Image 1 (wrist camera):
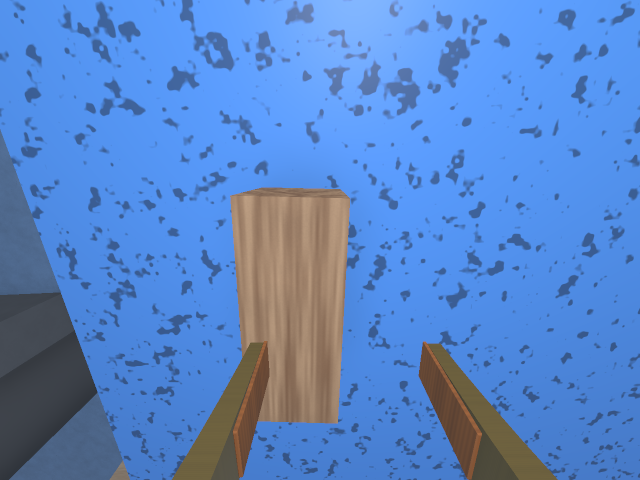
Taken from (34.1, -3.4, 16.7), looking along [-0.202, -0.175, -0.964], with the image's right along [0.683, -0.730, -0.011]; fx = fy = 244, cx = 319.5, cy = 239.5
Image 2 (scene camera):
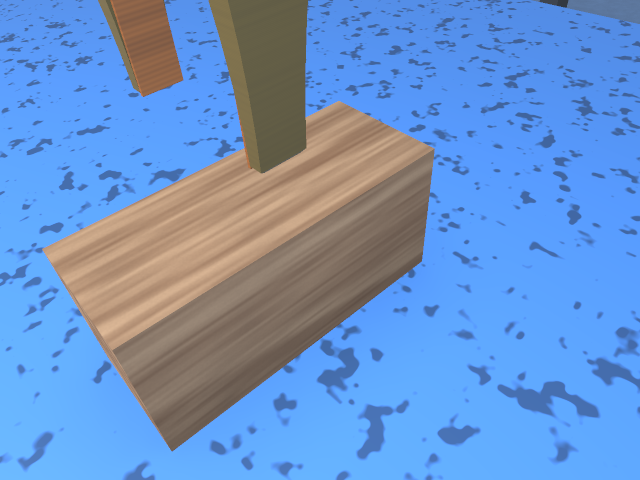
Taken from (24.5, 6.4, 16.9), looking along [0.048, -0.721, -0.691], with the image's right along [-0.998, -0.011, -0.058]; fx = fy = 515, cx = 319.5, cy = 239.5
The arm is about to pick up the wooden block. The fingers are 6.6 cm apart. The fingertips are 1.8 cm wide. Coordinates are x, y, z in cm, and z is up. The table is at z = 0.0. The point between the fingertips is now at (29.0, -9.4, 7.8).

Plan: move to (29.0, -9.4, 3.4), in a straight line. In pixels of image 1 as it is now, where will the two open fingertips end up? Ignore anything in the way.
(283, 305) and (392, 305)

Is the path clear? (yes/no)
no
